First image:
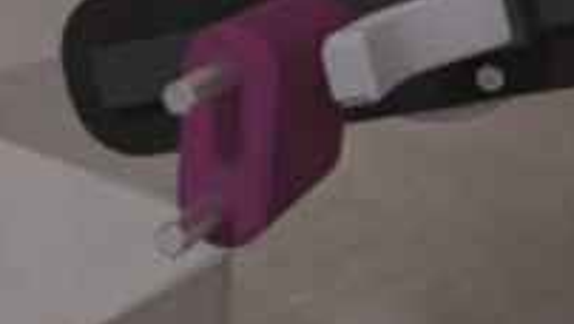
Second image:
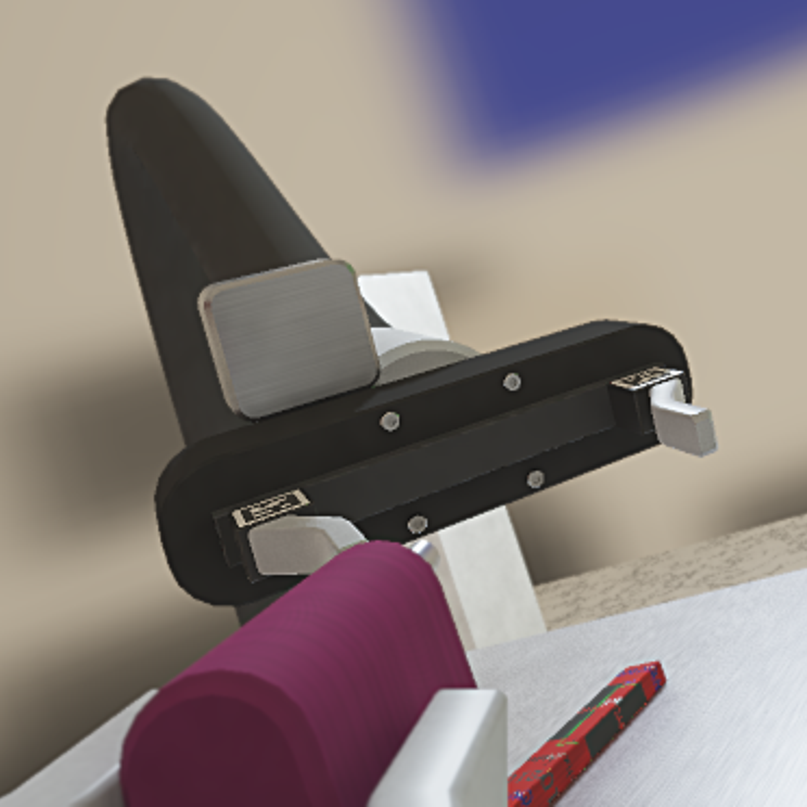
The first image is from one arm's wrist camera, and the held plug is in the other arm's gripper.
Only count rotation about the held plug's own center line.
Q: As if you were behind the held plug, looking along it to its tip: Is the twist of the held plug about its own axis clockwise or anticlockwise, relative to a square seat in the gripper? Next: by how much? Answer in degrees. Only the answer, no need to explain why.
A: Anticlockwise, 19°

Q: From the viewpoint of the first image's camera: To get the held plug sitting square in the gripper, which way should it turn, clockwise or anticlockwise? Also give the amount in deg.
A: Anticlockwise, 19°
